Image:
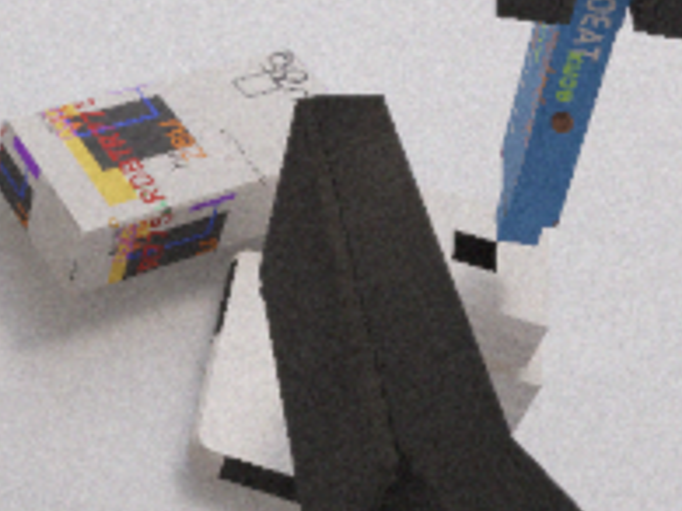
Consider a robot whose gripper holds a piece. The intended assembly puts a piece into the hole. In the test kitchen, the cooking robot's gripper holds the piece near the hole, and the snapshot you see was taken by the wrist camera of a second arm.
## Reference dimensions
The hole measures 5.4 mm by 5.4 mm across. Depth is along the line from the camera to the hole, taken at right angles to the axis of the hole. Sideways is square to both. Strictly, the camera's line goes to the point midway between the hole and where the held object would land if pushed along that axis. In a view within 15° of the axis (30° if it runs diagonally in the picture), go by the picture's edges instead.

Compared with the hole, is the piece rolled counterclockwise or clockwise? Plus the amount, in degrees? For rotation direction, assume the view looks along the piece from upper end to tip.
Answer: Unclear from this view: somewhere between 5 degrees clockwise and 27 degrees counterclockwise. A closer look or another angle would help.

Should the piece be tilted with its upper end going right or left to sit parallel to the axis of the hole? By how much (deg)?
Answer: right, 8 degrees

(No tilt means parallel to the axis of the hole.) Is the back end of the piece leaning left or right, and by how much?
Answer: Left, 8°

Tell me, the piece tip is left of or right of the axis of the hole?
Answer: right

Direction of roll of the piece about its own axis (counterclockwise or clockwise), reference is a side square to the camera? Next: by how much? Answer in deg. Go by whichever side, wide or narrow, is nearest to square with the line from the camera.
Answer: Hard to tell from this view: somewhere between 0 degrees and 32 degrees counterclockwise. A closer look or another angle would help.

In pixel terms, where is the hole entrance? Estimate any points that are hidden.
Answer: (474, 250)

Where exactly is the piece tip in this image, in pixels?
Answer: (515, 230)

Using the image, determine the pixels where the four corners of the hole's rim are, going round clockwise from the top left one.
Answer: (454, 229), (496, 241), (496, 272), (452, 259)

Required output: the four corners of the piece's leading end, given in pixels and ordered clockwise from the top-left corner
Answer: (494, 214), (534, 220), (537, 247), (496, 241)

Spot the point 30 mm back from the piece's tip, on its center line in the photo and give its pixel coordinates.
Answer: (572, 30)

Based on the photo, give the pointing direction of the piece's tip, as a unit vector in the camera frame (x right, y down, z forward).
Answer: [0.01, 0.79, 0.61]

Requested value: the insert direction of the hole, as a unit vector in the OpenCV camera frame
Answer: [-0.13, 0.75, 0.65]

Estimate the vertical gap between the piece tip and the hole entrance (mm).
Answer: 5.3 mm

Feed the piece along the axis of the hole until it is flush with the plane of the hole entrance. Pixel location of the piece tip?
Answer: (500, 259)

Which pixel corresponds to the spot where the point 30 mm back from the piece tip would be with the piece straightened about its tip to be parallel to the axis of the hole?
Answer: (614, 41)
